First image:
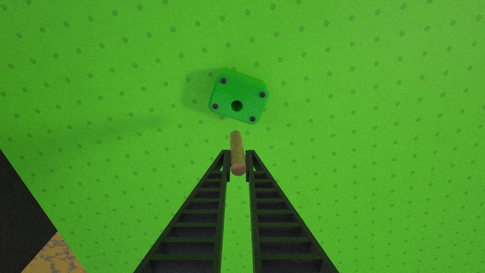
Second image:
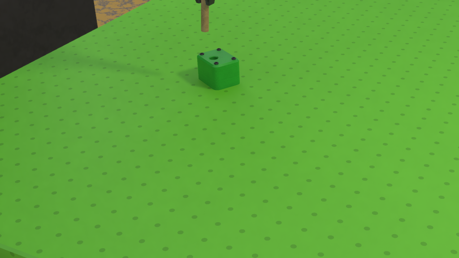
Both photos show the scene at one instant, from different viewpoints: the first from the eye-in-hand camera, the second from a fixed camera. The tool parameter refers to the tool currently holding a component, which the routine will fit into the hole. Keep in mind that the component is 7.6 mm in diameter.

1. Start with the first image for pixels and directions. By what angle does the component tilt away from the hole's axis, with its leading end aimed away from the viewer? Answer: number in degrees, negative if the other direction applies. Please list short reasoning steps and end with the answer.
If it were straight, the component would be seen about 24° from end-on
It's seen about 22° from end-on
Its tail end leans 24 - 22 = 2° toward the viewer, so its leading end points away from the viewer
So: +2
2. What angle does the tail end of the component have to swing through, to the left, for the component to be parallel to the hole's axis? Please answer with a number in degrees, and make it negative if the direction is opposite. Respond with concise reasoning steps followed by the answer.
Leading end at (235, 135)
30 mm back along its center line: (237, 156)
If it were straight, that would be at (234, 158)
The difference has a component of 2.6 px to the right
At about 1.87 px/mm, that's 2.6 / 1.87 = 1.4 mm
Its tail end leans asin(1.4 / 30) = 3° that way, so its leading end points to the left
So: +3
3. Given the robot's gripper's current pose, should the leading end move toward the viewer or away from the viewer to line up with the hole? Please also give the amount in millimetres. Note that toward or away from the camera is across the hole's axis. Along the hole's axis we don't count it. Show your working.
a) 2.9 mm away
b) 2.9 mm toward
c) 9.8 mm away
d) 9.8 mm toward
The first image: leading end at (235, 135), hole at (236, 106)
The second image: leading end at (205, 30), hole at (213, 57)
Let g be the gap along the axis, d the offset away from the first image's camera, and s the offset to the right in the first image
s ≈ 0.0 mm
In the first image it looks 18.9 mm out along the axis: 0.3 g + 0.95 d = 18.9
In the second image it looks 26.9 mm out along the axis: 0.92 g - 0.27 d - 0.27 s = 26.9
Solving: g = 32.1 mm, d = 9.8 mm
So: d
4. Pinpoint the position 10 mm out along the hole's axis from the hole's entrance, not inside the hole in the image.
(236, 110)
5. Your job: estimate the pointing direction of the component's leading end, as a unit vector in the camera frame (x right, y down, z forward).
[-0.07, -0.38, 0.92]
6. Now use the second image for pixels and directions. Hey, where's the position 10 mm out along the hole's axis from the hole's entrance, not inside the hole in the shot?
(213, 48)
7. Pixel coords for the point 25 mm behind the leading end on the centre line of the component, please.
(204, 6)
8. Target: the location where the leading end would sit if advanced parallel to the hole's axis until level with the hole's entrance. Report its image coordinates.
(207, 60)
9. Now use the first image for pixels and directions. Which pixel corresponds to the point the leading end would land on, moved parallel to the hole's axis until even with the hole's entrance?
(236, 118)
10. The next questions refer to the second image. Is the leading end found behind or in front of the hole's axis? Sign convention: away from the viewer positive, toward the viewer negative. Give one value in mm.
-6.9
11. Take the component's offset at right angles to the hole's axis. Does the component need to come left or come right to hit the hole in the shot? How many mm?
Right, 6.9 mm
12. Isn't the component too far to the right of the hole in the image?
No
